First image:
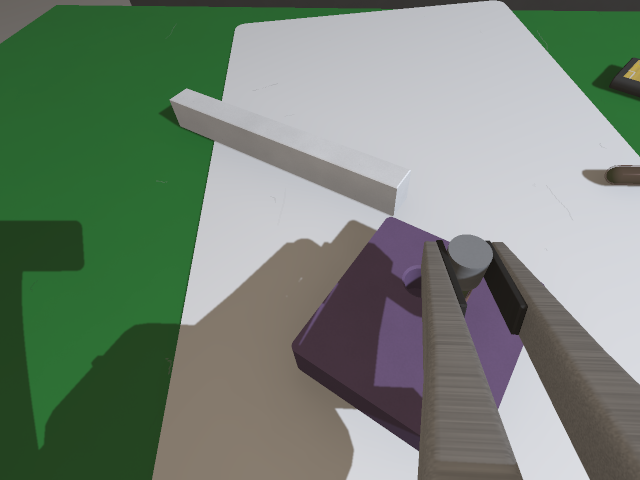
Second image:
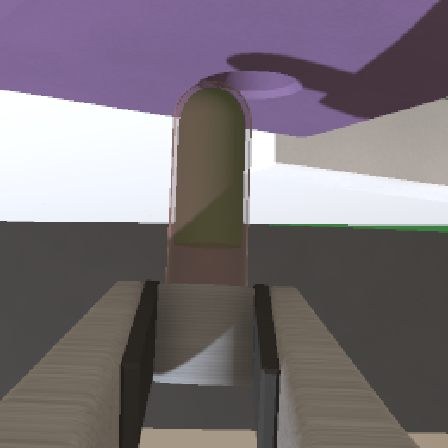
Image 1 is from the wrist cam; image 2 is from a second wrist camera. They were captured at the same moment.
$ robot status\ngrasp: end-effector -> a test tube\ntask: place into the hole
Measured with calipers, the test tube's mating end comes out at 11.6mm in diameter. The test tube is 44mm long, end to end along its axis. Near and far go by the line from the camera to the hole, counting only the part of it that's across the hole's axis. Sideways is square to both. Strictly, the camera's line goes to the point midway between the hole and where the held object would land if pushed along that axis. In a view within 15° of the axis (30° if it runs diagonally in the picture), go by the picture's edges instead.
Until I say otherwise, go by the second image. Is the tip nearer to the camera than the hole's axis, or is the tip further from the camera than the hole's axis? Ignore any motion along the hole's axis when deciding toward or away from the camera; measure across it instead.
nearer
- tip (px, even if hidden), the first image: [443, 314]
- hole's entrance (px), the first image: [421, 280]
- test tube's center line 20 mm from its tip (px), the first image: [454, 288]
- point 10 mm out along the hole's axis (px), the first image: [425, 268]
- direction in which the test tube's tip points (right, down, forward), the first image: [0.05, 0.62, 0.78]
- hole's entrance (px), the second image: [250, 85]
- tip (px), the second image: [213, 83]
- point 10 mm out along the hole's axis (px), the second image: [249, 143]
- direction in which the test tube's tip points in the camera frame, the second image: [0.04, -0.98, 0.18]
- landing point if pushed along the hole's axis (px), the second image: [214, 50]
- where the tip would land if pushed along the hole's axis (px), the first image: [441, 319]
